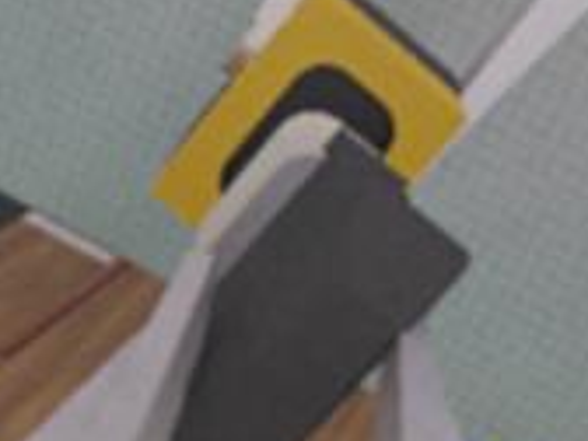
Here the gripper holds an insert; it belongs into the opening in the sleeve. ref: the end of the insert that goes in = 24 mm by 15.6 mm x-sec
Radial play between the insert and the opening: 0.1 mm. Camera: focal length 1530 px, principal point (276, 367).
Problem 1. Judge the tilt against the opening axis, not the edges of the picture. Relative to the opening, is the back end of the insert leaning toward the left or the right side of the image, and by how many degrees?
Toward the right side, 2 degrees
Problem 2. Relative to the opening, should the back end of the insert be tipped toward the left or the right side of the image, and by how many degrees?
Toward the left side, 2 degrees
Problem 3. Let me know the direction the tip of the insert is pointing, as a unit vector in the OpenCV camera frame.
[0.04, -0.42, 0.91]
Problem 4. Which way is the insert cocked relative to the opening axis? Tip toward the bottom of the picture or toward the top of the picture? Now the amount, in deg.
Up, 5 deg
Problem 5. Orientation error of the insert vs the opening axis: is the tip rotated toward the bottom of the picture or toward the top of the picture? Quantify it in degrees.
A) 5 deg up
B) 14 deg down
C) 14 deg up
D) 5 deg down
A
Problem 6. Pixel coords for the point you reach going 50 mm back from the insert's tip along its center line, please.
(279, 387)
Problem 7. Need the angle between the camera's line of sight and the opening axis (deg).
13 deg
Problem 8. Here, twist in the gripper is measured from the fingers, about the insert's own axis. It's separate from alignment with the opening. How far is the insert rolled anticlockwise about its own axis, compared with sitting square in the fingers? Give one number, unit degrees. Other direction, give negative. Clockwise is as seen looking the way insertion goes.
-29
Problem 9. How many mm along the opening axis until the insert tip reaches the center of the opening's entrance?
Unclear when looking along the axis: roughly 15 to 36 mm. A side view would help.
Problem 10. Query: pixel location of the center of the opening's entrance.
(306, 157)
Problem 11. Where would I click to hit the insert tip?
(294, 208)
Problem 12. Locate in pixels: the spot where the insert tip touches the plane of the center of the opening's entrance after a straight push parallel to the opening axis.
(301, 174)
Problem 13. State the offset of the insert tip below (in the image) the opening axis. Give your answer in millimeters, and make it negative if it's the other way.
2.3
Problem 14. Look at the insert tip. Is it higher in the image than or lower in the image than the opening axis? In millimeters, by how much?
Lower, 2.3 mm
